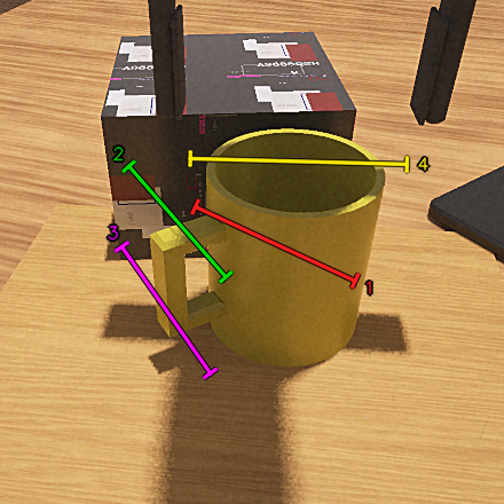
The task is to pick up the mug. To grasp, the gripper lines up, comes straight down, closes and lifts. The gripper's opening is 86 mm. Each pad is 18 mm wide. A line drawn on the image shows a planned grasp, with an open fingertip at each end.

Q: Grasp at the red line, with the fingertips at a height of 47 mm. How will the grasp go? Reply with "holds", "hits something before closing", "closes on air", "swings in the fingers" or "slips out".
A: holds
